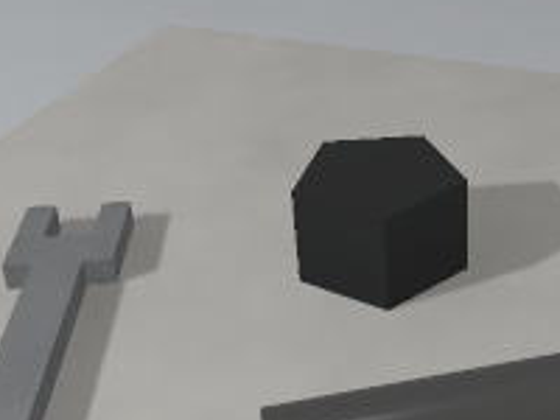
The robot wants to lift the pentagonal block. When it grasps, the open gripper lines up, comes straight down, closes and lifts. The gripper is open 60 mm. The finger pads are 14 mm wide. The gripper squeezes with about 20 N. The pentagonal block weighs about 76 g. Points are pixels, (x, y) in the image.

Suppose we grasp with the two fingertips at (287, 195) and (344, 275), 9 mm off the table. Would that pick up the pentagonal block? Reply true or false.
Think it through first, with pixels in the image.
Way in: a finger hits the pentagonal block at (358, 202).
Answer: false
